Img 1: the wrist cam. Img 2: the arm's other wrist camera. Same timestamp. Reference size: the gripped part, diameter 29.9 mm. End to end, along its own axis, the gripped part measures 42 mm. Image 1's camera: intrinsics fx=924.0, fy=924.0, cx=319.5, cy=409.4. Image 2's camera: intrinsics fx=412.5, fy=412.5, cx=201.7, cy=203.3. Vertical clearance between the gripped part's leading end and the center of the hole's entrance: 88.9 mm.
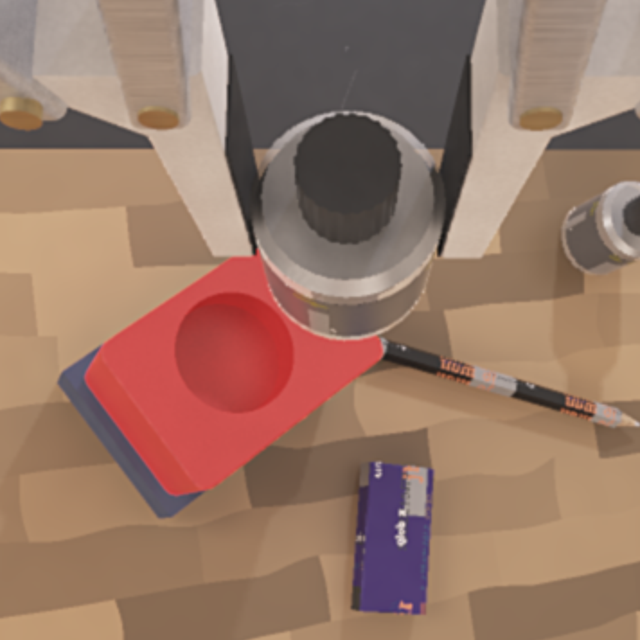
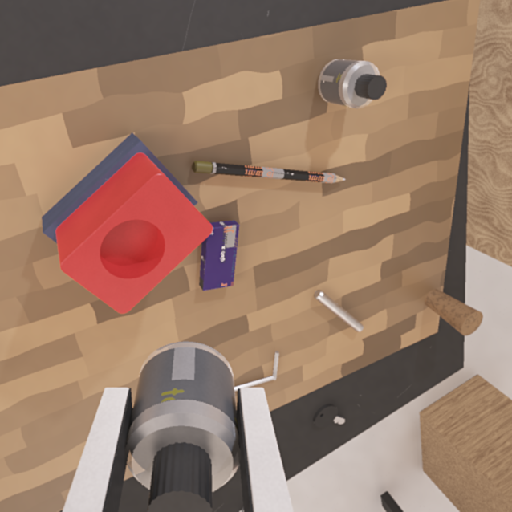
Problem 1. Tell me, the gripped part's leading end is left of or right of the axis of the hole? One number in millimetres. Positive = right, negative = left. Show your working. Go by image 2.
Leading end at (186, 375), hole at (133, 249)
Gap along the axis ≈ 88.9 mm
Pushed straight in, it lands at (129, 250)
Its miss has a component of 3.8 px left
Scale that way ≈ 2.0 px/mm
Offset = 3.8 / 2.0 = 1.9 mm
Final answer: -1.9
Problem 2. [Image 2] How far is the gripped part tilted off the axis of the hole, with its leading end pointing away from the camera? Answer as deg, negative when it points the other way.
9
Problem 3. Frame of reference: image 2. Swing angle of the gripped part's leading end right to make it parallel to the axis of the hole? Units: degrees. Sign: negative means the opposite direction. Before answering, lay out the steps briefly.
Leading end at (186, 375)
30 mm back along its center line: (182, 462)
If it were straight, that would be at (224, 457)
The difference has a component of 40.1 px left
At about 4.03 px/mm, that's 40.1 / 4.03 = 10.0 mm
Its back end leans asin(10.0 / 30) = 19° that way, so its leading end points right
Final answer: -19
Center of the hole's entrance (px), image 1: (235, 352)
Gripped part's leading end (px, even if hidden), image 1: (346, 263)
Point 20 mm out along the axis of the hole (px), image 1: (255, 337)
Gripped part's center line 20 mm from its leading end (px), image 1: (347, 223)
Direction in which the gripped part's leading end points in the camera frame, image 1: [0.03, 0.17, 0.99]
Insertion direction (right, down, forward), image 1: [-0.34, 0.12, 0.93]
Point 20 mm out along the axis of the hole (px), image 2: (142, 269)
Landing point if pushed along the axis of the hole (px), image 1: (228, 351)
